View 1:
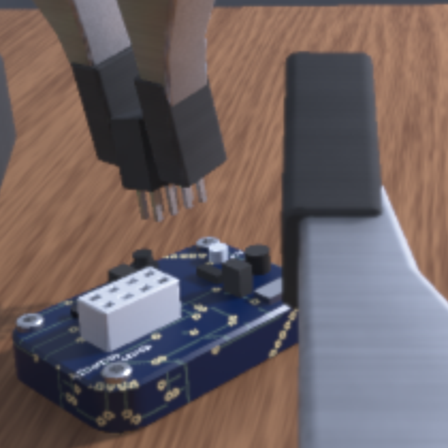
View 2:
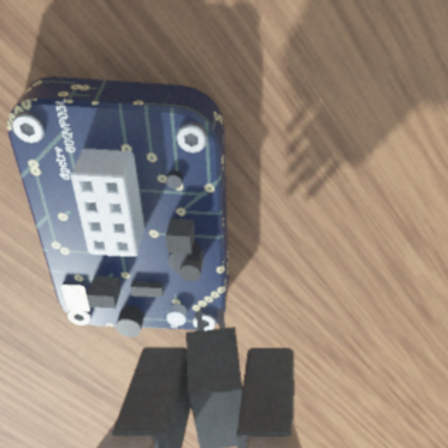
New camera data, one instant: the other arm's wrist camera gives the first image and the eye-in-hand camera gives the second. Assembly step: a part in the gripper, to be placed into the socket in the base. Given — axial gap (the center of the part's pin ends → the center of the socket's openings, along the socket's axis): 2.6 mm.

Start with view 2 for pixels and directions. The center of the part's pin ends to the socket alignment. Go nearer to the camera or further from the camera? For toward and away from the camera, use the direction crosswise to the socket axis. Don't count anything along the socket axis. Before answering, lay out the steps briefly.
View 2: tip at [213, 333], socket at [105, 217]
View 1: tip at [174, 210], socket at [128, 288]
Let g be the gap along the axis, d the offset away from view 2's camera, and s the offset to the right in view 2
s ≈ 29.0 mm
In view 2 it looks 16.9 mm out along the axis: 0.64 g + 0.76 d - 0.12 s = 16.9
In view 1 it looks 13.4 mm across the axis (right is positive): 0.94 d - 0.34 s = 13.4
Solving: g = 2.5 mm, d = 24.7 mm
Final answer: nearer

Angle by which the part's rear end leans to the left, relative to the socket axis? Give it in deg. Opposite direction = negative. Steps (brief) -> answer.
Tip at [213, 333]
20 mm back along its center line: [218, 397]
If it were straight, that would be at [203, 397]
The difference has a component of 13.8 px to the right
At about 4.45 px/mm, that's 13.8 / 4.45 = 3.1 mm
Its rear end leans asin(3.1 / 20) = 9° that way, so its tip points to the left
Final answer: -9

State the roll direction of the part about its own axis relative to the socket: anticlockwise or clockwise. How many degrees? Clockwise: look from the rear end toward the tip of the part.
anticlockwise, 3 deg
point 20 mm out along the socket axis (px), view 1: [121, 205]
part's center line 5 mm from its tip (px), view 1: [171, 191]
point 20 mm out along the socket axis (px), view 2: [82, 280]
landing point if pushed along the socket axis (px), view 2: [214, 326]
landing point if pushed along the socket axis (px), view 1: [175, 219]

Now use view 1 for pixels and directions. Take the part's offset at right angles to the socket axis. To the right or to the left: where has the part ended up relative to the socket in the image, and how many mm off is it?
To the right, 12.4 mm

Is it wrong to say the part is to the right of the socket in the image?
No

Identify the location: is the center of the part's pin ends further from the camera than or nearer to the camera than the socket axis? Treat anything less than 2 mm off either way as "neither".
further
